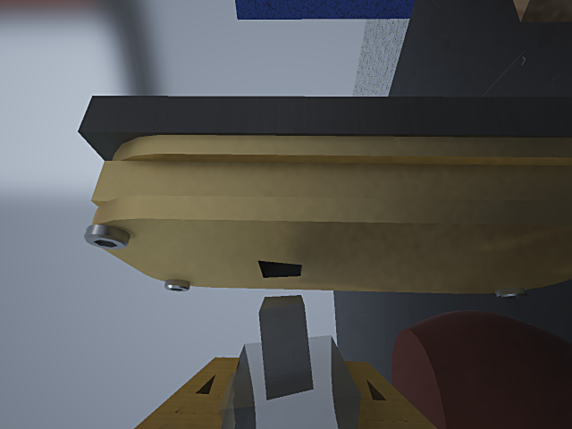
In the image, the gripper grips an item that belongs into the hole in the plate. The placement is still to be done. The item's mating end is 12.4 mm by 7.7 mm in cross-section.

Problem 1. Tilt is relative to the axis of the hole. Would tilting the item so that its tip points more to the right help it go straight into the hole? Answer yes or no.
yes
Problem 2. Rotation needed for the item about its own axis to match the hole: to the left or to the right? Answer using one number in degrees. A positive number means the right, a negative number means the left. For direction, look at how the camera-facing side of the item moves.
0
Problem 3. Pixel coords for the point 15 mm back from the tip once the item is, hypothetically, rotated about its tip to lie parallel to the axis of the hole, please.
x=279, y=395
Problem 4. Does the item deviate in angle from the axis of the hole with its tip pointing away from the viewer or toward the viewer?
toward
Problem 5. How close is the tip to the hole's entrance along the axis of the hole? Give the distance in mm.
7.2 mm
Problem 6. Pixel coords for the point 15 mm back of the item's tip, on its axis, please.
x=290, y=386
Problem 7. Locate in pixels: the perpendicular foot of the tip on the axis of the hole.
x=279, y=305
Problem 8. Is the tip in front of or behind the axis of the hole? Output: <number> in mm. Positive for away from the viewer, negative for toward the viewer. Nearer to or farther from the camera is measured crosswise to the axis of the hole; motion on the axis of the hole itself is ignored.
-5.9
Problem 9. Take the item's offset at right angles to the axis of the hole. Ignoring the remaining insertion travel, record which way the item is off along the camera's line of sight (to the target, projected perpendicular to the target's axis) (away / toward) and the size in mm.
Toward, 5.9 mm
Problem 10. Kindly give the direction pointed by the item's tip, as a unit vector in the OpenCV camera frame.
[-0.10, -0.99, 0.10]
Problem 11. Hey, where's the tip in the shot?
x=282, y=300
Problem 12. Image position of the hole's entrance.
x=281, y=270
